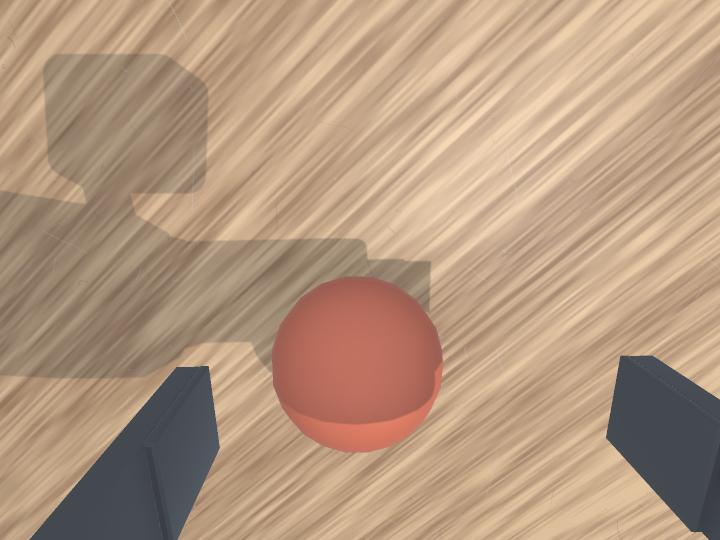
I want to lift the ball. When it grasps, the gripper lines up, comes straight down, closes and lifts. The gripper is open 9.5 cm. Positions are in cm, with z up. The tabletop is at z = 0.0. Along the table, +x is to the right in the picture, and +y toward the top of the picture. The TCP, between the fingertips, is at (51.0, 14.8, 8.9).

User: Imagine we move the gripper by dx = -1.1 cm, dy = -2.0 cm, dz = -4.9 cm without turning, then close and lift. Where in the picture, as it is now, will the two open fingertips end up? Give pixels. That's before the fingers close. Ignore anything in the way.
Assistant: (234, 374) and (490, 367)

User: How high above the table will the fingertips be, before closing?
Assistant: 4.0 cm

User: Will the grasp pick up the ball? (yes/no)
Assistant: yes

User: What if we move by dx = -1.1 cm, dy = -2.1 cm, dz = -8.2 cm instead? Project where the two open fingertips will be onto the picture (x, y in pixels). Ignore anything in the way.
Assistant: (255, 338) and (464, 333)

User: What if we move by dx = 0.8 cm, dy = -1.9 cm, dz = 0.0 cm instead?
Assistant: (255, 472) and (630, 462)

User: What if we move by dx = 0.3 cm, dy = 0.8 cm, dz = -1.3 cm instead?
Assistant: (239, 349) and (597, 341)

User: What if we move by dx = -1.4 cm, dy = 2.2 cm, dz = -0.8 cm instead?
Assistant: (158, 309) and (546, 300)

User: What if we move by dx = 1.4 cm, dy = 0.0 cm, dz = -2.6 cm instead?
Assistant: (290, 354) and (602, 346)

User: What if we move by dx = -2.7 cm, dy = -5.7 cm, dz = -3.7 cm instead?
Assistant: (190, 484) and (449, 476)

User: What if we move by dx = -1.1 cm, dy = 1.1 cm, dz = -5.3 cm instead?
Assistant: (231, 290) and (494, 284)
